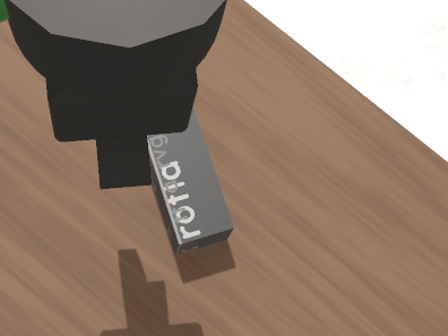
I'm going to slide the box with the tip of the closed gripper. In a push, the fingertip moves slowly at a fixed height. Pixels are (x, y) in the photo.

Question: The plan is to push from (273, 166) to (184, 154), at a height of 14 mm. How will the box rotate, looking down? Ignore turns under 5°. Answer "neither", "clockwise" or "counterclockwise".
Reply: counterclockwise
